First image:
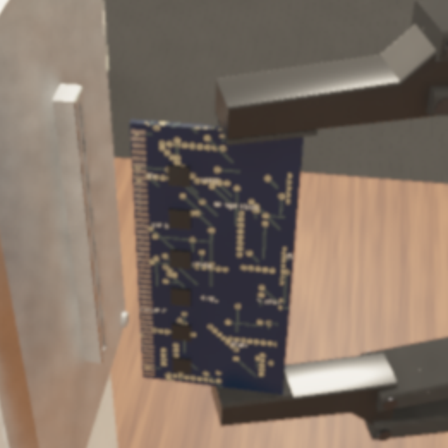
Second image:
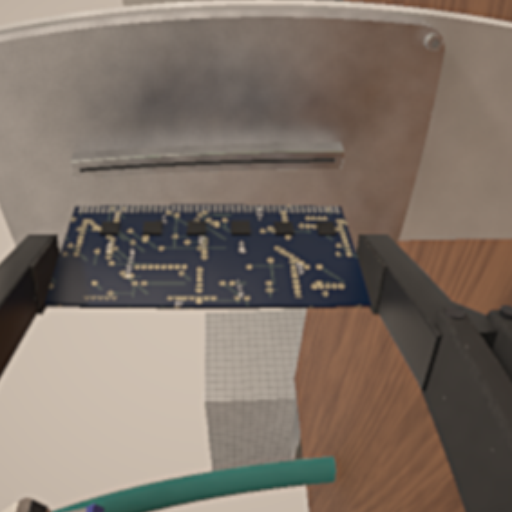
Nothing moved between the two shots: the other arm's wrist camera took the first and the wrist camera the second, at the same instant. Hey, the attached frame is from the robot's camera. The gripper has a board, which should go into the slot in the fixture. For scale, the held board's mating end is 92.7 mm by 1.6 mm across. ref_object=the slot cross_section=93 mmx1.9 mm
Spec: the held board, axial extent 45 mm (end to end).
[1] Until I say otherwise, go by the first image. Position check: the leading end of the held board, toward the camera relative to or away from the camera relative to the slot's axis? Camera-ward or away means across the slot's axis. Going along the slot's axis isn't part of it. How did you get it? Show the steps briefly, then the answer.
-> The first image: leading end at (137, 261), slot at (93, 239)
The second image: leading end at (208, 206), slot at (206, 162)
Let g be the gap along the axis, d the offset away from the first image's camera, and s the offset downward in the first image
s ≈ 5.3 mm
In the first image it looks 13.1 mm out along the axis: 0.97 g + 0.23 d = 13.1
In the second image it looks 14.6 mm out along the axis: 0.54 g - 0.66 d + 0.52 s = 14.6
Solving: g = 14.9 mm, d = -5.8 mm
=> Toward

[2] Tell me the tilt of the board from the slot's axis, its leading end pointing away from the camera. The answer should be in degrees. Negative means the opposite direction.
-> 0

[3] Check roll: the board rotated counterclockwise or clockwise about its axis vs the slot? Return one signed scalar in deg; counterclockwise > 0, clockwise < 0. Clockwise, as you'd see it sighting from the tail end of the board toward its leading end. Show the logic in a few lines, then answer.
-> Across its leading end, its midline runs from (130, 128) to (142, 370)
Matched to the slot, that would run from (128, 132) to (143, 366)
So it's rolled about 3° clockwise
=> -3
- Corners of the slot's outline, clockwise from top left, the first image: (81, 108), (105, 342), (103, 346), (79, 111)
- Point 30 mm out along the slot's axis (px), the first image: (193, 249)
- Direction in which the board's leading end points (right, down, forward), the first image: [-0.98, -0.11, 0.18]
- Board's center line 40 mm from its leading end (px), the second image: (208, 295)
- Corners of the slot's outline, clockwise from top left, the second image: (84, 167), (330, 158), (329, 162), (85, 171)
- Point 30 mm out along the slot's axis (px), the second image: (206, 216)
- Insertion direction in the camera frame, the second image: [0.00, -0.71, 0.71]
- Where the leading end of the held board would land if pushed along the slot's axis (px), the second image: (208, 180)
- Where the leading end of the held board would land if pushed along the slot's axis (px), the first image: (87, 256)
